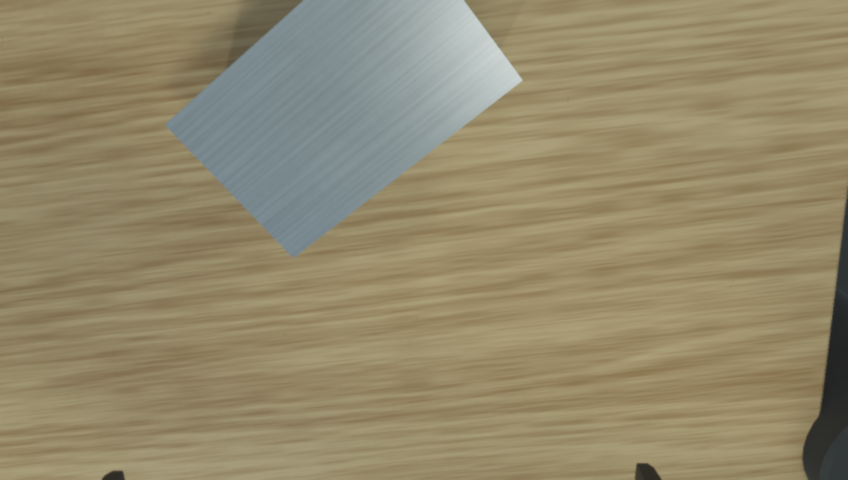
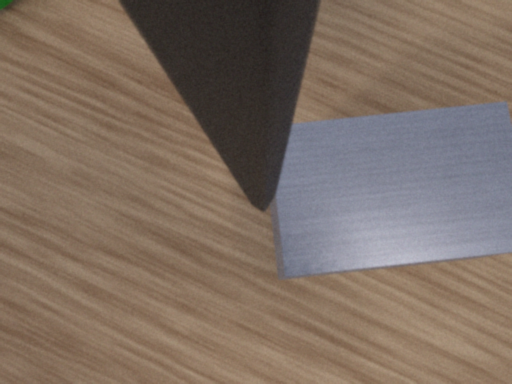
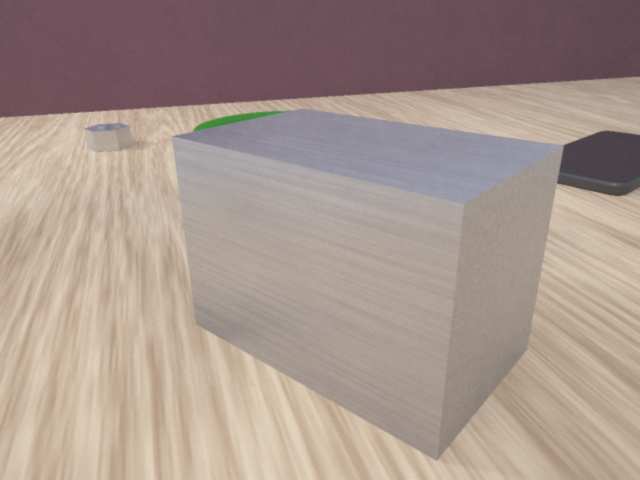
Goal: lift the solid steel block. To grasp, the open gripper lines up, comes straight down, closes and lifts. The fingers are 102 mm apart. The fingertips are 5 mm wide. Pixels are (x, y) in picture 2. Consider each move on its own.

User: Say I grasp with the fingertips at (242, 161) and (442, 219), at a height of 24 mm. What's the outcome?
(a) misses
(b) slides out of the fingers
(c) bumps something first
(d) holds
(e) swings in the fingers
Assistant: c

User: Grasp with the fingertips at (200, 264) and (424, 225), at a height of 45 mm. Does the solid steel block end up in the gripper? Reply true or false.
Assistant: false
